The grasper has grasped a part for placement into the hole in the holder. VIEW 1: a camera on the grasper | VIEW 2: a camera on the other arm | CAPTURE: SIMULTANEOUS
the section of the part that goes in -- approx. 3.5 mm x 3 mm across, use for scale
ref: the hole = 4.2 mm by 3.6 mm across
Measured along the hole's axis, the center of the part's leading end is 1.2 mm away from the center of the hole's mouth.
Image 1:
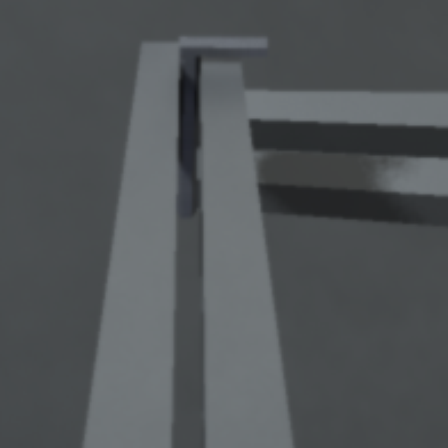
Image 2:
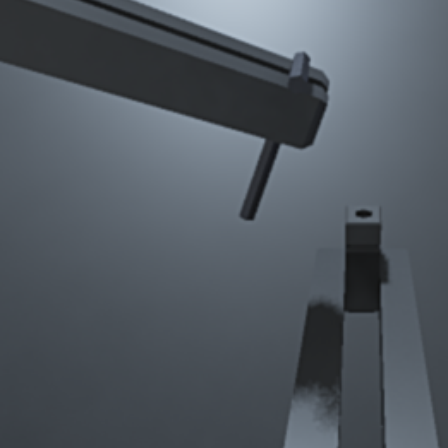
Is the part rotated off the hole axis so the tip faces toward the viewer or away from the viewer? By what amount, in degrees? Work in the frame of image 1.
Toward, 18.9°

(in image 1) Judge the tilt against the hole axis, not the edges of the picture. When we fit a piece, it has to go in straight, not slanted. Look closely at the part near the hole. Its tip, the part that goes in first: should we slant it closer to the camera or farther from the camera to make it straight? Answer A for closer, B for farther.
B

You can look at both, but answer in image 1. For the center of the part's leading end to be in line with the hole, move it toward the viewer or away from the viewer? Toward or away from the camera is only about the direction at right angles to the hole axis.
Away

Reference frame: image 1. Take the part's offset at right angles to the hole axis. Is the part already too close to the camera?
Yes

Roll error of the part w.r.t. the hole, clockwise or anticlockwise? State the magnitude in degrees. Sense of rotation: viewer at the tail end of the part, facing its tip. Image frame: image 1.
Can't tell exactly from this view: probably between 13.0° clockwise and 16.0° anticlockwise. I'd look again from closer, or from another side.

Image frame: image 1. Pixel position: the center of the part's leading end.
(186, 213)

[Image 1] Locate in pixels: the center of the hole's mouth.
(167, 102)

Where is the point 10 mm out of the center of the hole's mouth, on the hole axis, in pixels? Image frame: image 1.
(167, 71)

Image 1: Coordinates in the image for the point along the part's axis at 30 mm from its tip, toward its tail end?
(189, 71)

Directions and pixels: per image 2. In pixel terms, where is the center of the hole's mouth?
(363, 213)

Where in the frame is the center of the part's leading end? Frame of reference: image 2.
(246, 217)

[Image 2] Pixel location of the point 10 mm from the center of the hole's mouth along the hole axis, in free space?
(364, 171)

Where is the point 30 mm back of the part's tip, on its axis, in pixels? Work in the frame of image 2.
(292, 85)

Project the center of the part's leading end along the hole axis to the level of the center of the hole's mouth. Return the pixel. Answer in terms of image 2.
(246, 222)

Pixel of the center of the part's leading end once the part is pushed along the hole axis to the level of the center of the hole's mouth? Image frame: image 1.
(186, 216)

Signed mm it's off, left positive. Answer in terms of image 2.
23.8 mm
